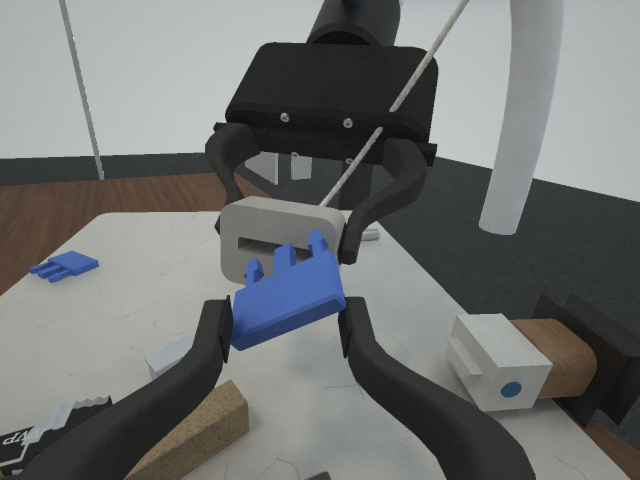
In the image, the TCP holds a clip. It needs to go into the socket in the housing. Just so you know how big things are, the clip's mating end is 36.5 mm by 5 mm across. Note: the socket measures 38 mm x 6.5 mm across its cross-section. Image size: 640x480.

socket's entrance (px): (277, 250)
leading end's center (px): (285, 249)
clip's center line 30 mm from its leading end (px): (285, 304)
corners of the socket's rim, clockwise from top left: (238, 236), (320, 251), (318, 266), (238, 250)
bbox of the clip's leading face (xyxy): [248, 228, 323, 268]
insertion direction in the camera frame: [0.27, -0.30, 0.92]
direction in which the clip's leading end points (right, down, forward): [-0.09, -0.59, 0.80]
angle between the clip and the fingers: 0°
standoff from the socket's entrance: 5.0 mm
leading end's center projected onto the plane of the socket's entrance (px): (289, 245)
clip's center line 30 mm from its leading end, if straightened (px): (251, 279)

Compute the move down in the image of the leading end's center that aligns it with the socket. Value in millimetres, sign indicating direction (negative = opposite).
3.1

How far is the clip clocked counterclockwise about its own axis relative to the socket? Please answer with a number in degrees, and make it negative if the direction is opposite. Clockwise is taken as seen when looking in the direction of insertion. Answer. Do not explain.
30

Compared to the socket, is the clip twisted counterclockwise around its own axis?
yes

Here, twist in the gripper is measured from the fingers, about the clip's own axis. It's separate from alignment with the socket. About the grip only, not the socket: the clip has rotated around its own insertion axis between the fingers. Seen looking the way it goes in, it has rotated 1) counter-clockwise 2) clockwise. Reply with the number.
1

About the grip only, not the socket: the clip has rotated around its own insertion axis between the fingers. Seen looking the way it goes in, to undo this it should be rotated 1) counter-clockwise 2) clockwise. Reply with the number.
2

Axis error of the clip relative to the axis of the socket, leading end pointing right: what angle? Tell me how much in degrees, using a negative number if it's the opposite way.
-19

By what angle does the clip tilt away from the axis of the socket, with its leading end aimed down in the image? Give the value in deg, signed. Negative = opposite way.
-18

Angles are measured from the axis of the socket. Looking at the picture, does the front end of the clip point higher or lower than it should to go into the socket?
higher
